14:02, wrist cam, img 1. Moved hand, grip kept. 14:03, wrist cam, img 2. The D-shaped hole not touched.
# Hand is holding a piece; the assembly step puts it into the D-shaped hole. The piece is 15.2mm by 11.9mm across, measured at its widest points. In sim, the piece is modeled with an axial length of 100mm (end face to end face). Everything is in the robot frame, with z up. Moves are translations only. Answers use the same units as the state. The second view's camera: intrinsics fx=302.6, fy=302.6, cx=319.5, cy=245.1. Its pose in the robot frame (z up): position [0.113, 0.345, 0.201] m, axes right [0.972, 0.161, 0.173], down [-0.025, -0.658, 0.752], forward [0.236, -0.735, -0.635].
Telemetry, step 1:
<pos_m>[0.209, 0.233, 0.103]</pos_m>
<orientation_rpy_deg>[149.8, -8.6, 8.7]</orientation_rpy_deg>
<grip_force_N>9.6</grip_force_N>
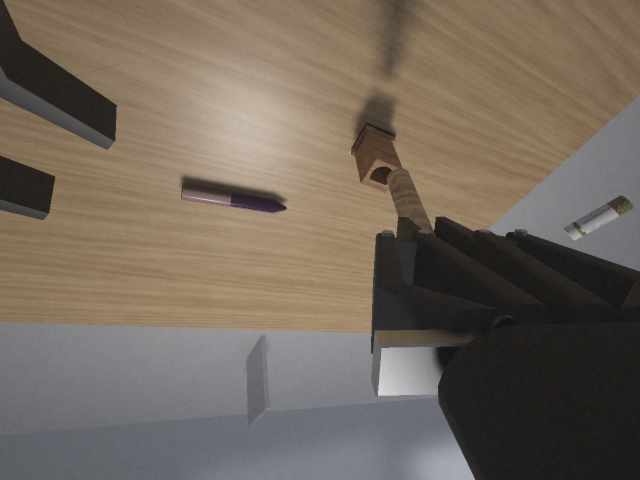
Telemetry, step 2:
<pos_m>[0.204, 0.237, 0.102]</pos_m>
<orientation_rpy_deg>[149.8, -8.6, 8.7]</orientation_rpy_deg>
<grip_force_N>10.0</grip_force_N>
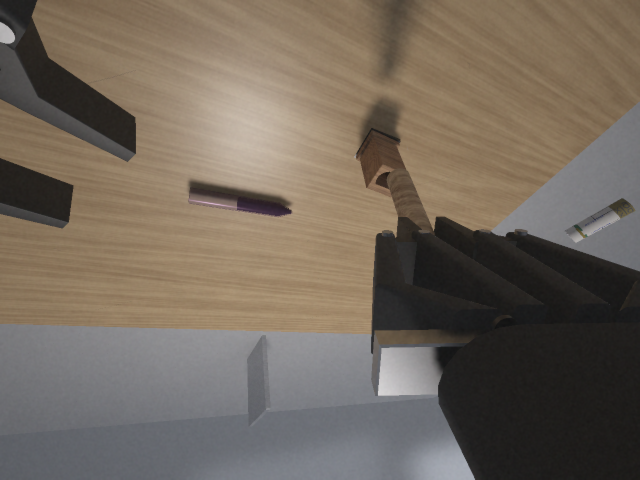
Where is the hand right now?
[0.204, 0.237, 0.102]
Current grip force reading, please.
10.0 N
